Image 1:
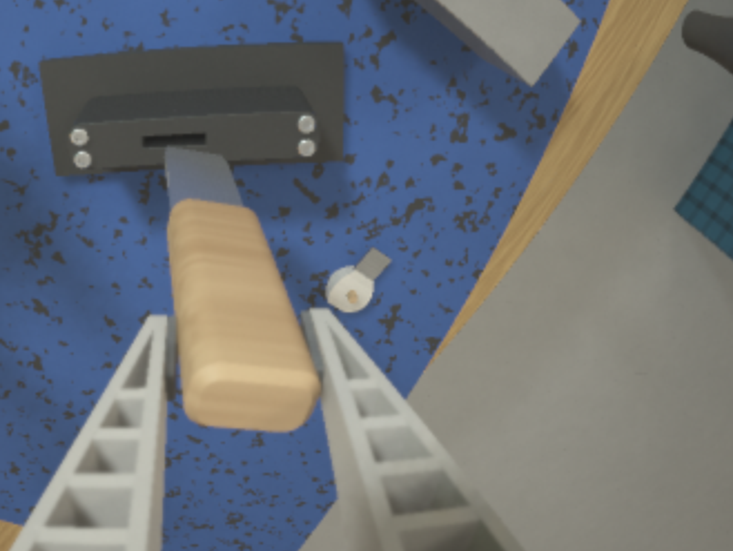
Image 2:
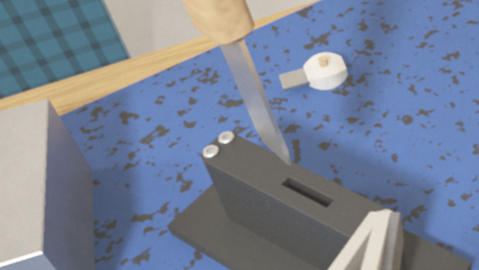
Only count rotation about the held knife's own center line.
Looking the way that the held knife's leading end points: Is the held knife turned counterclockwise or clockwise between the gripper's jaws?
clockwise
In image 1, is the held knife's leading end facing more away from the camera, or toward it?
away
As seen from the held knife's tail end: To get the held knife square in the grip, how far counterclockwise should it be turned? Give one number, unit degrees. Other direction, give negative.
15
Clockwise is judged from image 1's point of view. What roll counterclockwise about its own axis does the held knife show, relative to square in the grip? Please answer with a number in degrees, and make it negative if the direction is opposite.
-15
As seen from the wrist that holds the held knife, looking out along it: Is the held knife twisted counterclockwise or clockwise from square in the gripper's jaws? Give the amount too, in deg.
15 degrees clockwise
